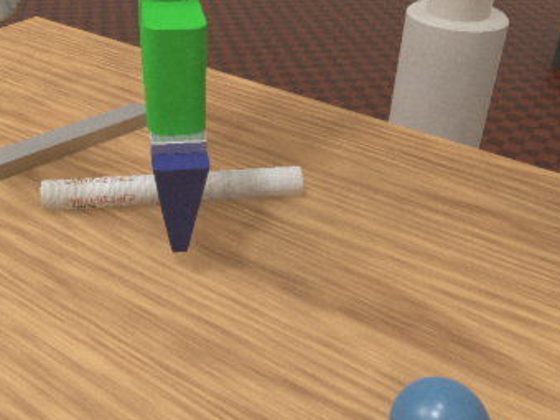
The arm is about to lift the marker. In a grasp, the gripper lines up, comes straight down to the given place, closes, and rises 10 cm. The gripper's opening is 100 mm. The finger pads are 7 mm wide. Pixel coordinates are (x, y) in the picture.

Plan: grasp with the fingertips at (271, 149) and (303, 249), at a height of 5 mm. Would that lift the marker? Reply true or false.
true
